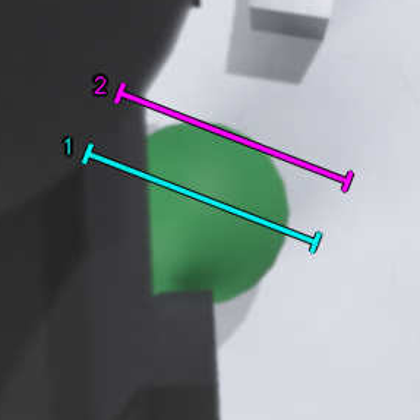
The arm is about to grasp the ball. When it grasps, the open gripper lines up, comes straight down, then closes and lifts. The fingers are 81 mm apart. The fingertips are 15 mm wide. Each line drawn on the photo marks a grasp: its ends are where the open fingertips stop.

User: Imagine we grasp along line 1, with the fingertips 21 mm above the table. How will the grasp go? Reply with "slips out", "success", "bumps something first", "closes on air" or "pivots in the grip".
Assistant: success
